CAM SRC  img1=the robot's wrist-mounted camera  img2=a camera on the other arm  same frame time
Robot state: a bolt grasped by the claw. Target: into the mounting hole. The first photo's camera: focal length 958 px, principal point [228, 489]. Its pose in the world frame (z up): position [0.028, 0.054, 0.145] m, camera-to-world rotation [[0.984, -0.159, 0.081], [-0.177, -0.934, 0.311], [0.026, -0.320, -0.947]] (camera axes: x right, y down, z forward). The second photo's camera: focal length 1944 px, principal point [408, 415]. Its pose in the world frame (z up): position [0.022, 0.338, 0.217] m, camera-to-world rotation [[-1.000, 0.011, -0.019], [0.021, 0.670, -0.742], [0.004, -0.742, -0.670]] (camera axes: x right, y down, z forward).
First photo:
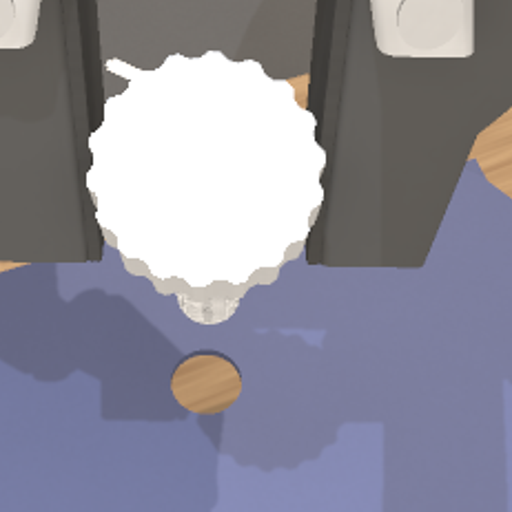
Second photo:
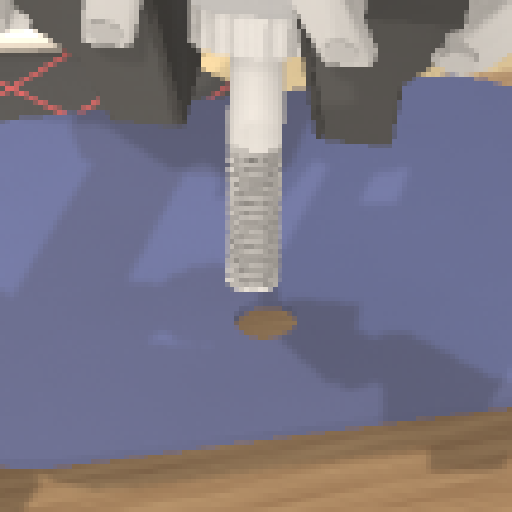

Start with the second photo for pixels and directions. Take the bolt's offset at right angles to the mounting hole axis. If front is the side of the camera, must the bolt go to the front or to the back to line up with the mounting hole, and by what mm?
To the back, 6 mm.
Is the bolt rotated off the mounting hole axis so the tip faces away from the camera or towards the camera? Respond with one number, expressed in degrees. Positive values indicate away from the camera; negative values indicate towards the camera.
-15.9
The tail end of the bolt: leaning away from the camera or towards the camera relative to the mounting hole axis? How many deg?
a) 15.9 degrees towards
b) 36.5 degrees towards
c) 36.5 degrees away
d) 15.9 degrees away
d
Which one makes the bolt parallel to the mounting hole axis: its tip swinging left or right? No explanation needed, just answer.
right
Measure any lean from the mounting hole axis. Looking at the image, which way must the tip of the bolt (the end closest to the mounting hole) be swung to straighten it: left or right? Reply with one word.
right
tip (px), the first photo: [208, 294]
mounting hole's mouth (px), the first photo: [206, 381]
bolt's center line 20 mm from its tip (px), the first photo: [207, 246]
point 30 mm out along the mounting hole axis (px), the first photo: [207, 257]
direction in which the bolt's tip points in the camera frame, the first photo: [-0.02, 0.04, 1.00]
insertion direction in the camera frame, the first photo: [-0.03, 0.32, 0.95]
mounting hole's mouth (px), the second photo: [265, 319]
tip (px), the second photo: [252, 282]
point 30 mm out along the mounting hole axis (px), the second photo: [256, 155]
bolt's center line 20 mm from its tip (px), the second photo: [255, 152]
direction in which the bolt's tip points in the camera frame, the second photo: [-0.06, 0.90, 0.43]
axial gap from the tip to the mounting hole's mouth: 12 mm
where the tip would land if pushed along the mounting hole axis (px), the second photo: [256, 345]
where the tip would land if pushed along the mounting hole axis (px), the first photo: [207, 339]
